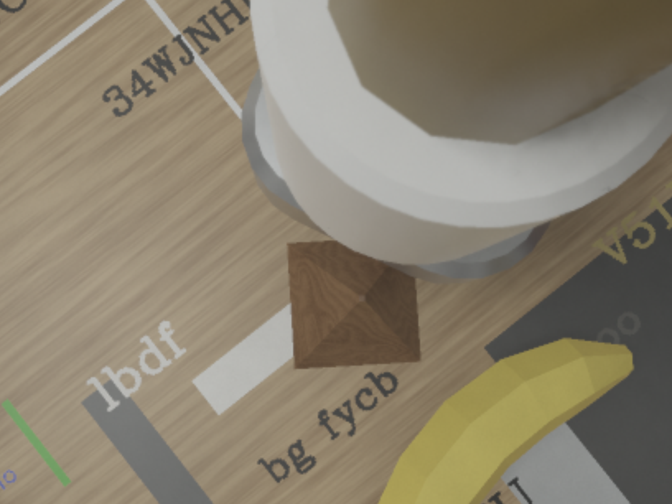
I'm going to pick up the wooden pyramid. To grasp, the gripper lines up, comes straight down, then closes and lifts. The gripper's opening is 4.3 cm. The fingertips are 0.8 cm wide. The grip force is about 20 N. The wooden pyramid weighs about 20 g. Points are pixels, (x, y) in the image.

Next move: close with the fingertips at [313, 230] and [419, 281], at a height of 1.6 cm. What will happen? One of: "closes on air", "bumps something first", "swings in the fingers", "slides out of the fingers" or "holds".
slides out of the fingers
